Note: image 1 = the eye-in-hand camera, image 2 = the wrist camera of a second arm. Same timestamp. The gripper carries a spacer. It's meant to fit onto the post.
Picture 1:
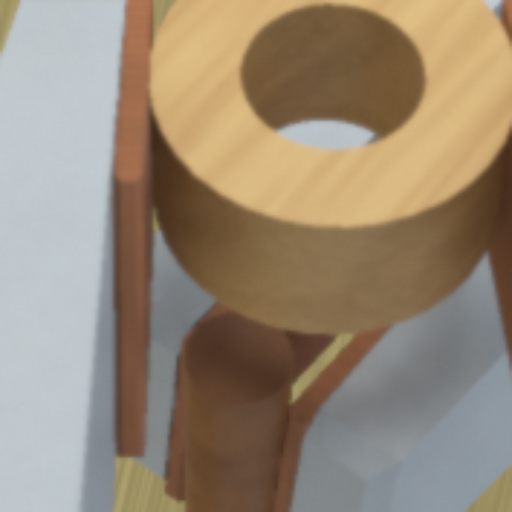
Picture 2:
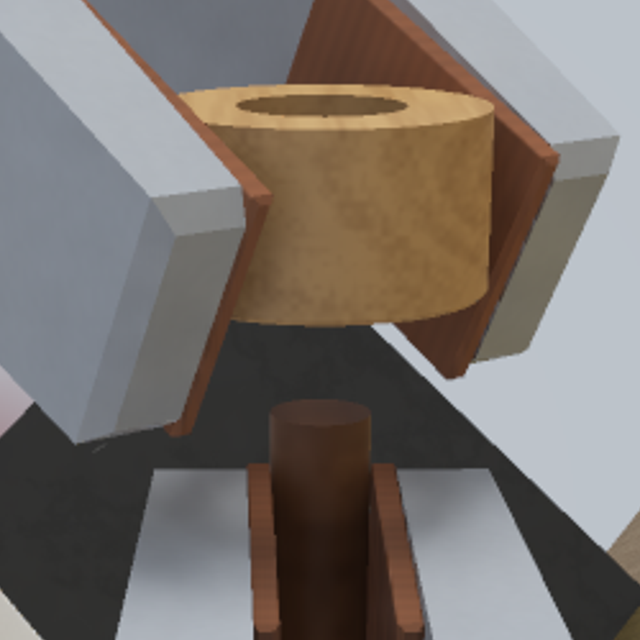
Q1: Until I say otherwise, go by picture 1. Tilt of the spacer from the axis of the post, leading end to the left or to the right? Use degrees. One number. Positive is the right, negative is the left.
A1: 0.2
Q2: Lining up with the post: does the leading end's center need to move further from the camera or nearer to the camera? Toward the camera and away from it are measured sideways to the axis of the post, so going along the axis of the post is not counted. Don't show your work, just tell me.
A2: Nearer
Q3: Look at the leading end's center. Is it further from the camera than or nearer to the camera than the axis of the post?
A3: Further
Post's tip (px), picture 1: [239, 357]
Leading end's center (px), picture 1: [325, 190]
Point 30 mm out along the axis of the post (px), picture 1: [248, 16]
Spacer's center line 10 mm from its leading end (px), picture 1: [332, 76]
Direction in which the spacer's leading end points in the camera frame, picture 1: [0.01, 0.62, 0.79]
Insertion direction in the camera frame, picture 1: [0.01, 0.62, 0.79]
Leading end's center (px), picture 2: [318, 289]
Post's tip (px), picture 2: [320, 412]
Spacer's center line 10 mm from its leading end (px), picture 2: [321, 108]
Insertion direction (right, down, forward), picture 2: [0.01, 0.95, 0.32]
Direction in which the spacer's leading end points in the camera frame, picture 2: [0.01, 0.95, 0.31]
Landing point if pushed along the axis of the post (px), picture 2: [316, 443]
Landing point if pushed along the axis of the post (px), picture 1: [318, 280]
